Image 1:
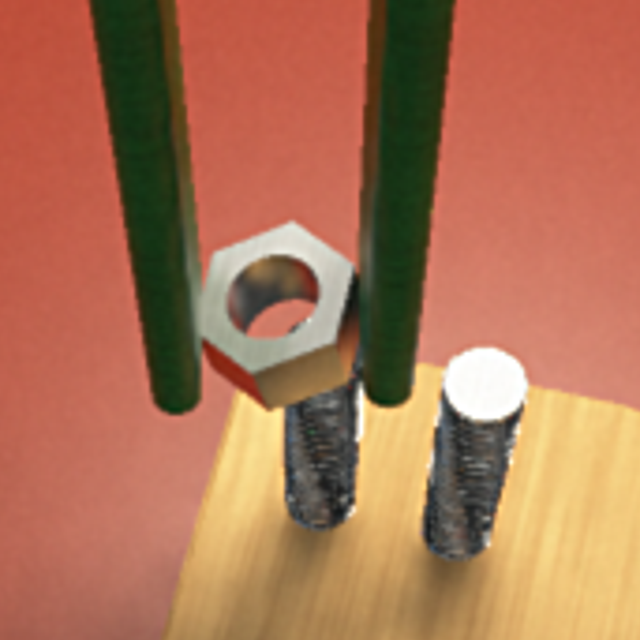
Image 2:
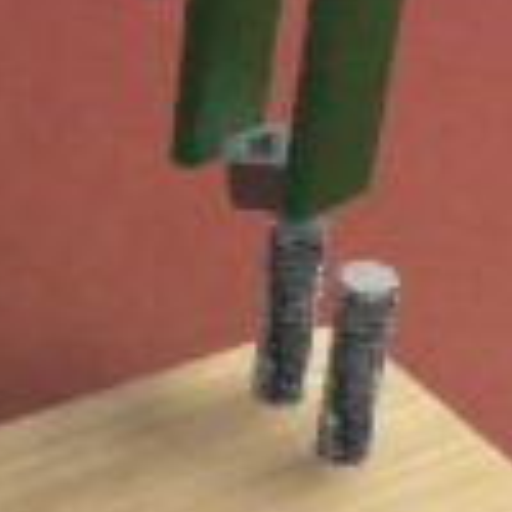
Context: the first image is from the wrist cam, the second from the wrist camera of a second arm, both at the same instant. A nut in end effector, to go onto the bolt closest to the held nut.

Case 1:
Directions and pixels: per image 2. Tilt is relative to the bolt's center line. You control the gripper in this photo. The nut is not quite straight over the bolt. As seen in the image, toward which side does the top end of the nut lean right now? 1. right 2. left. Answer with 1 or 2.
2
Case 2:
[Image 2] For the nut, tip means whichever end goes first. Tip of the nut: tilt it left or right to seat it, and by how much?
Left by 10°
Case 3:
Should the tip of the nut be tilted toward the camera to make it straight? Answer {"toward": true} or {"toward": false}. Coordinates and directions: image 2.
{"toward": false}
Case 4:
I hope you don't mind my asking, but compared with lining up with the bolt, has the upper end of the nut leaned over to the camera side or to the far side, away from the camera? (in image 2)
Far side
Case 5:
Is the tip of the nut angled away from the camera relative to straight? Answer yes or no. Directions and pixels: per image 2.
no
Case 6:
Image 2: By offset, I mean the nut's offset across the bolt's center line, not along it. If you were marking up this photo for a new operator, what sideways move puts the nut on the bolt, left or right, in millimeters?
Right, 3 mm
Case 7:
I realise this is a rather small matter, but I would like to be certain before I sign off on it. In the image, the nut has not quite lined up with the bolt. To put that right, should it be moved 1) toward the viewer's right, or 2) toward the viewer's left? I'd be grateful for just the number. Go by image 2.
1
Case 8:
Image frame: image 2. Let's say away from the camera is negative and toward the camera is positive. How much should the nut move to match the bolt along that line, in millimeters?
+1 mm
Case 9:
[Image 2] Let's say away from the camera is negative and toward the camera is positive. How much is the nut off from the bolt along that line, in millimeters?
-1 mm
